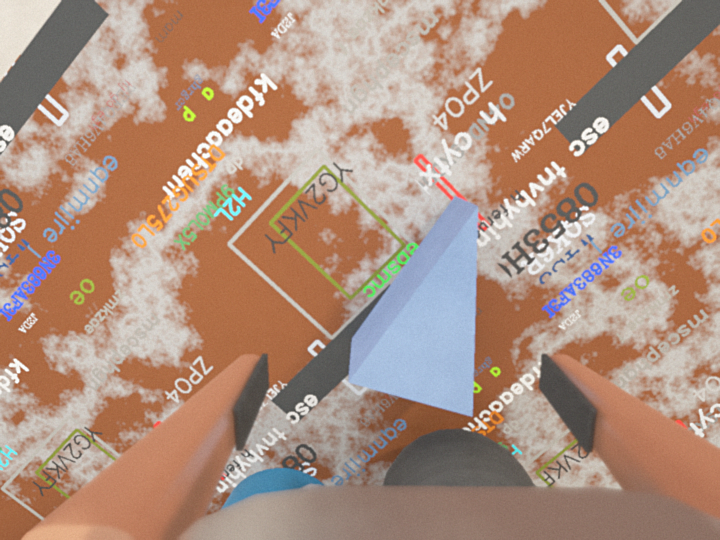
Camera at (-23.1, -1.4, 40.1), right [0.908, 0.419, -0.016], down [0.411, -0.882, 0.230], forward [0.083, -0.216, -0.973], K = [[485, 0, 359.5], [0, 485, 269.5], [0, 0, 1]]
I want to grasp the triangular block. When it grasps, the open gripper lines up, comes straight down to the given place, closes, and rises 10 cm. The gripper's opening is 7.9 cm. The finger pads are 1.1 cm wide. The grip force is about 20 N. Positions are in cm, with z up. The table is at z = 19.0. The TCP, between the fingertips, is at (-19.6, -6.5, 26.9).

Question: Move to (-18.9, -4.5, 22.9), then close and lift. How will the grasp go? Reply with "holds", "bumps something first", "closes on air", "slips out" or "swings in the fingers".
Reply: holds

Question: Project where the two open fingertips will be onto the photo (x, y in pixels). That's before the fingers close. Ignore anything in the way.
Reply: (328, 285) and (544, 285)

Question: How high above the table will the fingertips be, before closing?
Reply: 3.9 cm
